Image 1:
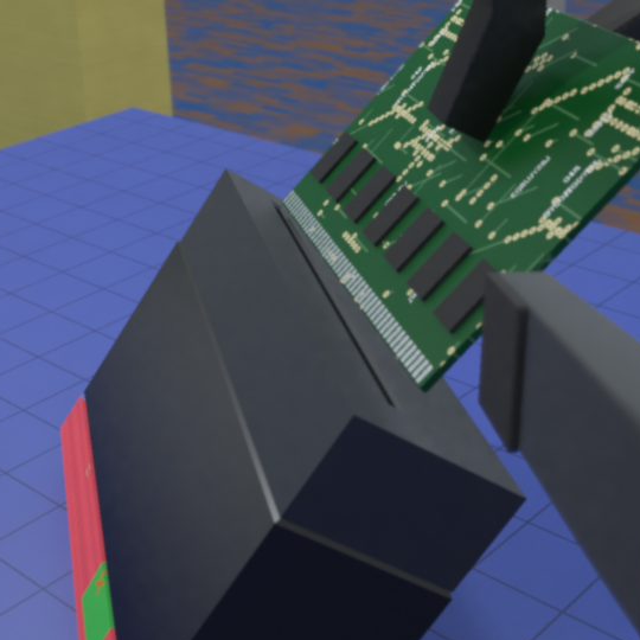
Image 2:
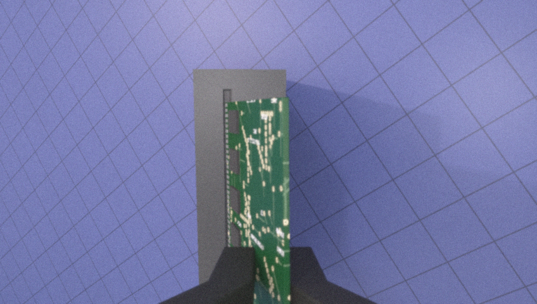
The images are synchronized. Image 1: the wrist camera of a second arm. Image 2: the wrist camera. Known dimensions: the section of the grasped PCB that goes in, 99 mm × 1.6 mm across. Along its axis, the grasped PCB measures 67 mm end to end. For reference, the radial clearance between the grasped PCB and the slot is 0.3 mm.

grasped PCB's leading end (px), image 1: [340, 280]
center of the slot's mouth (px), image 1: [325, 287]
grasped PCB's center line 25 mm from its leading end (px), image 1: [425, 187]
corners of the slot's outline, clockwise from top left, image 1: [274, 204], [282, 209], [397, 403], [387, 398]
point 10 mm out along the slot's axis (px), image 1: [352, 247]
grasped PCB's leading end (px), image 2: [229, 226]
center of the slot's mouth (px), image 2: [229, 213]
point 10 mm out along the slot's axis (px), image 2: [230, 221]
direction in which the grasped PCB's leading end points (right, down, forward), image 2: [-0.30, -0.10, 0.95]
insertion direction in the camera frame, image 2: [-0.13, -0.15, 0.98]
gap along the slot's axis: 3.7 mm
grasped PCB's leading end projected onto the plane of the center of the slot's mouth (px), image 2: [229, 223]
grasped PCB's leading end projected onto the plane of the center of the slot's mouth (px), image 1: [330, 295]
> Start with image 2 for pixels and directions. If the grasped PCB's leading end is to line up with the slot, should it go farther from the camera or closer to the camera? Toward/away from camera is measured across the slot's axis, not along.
closer
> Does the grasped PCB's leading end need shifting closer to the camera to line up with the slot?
yes
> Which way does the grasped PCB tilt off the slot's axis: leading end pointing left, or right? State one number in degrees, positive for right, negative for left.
-10
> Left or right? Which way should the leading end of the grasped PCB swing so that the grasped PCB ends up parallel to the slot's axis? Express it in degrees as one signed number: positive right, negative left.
+10
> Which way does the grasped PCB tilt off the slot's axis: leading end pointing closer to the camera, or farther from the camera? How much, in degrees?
1 degree farther
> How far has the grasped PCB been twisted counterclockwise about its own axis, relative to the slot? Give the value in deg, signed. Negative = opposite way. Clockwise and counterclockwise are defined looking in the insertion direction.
0
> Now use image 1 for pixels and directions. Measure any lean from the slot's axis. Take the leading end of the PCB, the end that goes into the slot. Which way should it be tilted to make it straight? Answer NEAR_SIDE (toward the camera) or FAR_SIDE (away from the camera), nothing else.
FAR_SIDE
